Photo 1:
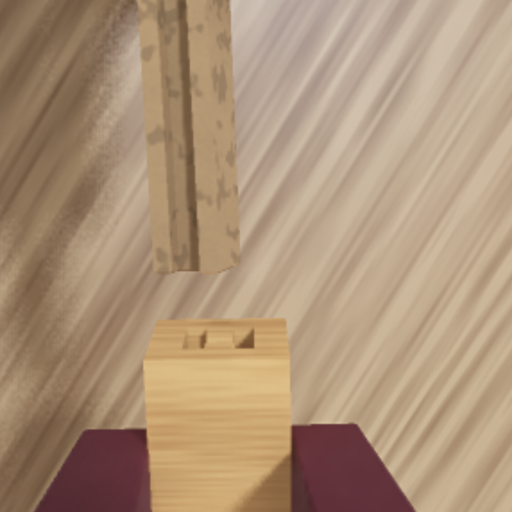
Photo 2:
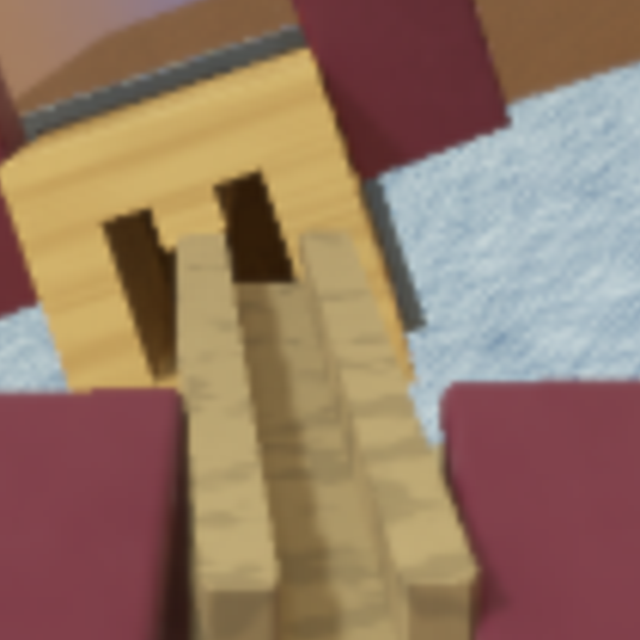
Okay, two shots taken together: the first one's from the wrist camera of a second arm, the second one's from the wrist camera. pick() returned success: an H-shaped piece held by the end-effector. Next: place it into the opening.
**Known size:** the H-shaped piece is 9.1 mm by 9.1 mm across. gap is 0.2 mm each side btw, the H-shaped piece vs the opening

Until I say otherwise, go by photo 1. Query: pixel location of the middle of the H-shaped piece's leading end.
[198, 269]

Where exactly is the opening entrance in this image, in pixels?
[219, 337]

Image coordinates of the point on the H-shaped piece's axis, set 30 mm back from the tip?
[186, 36]

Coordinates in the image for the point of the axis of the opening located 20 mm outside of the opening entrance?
[215, 189]

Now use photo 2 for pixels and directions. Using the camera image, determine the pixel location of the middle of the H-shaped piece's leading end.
[263, 318]

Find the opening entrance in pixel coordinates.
[207, 276]

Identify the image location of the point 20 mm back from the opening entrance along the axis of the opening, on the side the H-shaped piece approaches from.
[195, 318]

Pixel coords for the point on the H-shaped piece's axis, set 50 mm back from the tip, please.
[316, 586]

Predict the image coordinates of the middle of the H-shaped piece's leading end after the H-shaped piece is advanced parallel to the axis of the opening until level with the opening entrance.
[265, 299]

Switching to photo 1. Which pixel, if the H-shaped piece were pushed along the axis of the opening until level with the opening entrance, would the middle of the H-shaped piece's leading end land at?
[200, 333]

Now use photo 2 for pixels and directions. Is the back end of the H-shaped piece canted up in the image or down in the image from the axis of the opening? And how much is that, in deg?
Down, 5 degrees

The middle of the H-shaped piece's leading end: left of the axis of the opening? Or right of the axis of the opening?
Right

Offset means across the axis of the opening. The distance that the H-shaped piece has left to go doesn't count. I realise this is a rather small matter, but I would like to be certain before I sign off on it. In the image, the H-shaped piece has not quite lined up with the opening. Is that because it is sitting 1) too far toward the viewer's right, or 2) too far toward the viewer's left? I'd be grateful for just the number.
1

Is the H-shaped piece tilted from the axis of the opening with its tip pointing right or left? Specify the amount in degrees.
Left, 3 degrees

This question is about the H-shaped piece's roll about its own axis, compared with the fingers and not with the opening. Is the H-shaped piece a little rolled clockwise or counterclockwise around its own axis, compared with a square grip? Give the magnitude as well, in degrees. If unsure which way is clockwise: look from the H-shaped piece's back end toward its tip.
0 degrees

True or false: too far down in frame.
True

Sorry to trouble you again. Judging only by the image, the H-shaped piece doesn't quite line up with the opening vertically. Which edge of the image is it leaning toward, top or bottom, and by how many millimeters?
Bottom, 1 mm

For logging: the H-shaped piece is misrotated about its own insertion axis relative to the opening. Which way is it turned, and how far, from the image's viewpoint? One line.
clockwise 17 degrees

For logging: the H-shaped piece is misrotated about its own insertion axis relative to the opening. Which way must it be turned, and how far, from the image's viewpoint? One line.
counterclockwise 17 degrees

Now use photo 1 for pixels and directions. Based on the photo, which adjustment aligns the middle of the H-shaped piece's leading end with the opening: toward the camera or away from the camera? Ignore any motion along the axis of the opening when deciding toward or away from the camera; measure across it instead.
Toward

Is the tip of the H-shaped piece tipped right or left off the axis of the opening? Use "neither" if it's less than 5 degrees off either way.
neither

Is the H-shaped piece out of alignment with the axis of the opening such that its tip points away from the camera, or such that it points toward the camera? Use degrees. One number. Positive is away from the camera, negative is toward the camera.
-6

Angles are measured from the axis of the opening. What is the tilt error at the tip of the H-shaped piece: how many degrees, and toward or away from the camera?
6° toward the camera
